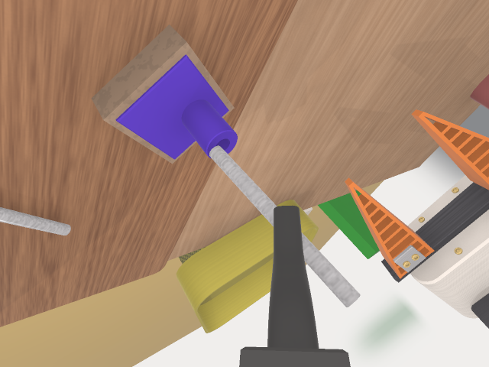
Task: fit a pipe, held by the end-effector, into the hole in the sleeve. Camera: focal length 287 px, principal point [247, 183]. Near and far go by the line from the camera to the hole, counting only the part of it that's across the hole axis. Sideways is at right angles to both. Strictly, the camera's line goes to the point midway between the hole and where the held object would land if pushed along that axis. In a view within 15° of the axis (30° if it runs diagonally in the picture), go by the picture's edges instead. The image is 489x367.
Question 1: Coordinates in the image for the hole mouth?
[222, 145]
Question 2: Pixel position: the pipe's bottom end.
[215, 151]
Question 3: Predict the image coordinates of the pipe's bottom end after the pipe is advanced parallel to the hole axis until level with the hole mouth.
[213, 149]
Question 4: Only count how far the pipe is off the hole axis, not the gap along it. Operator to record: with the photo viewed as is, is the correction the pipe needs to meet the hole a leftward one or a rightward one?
Rightward
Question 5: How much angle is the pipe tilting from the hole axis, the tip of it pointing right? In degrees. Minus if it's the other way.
-4
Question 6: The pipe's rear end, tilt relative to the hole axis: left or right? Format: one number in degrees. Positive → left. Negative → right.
-4
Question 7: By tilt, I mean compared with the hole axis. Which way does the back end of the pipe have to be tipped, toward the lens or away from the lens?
Toward the lens
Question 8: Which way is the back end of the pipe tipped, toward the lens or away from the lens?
Away from the lens
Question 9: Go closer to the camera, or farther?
Farther.
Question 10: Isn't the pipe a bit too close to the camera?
Yes
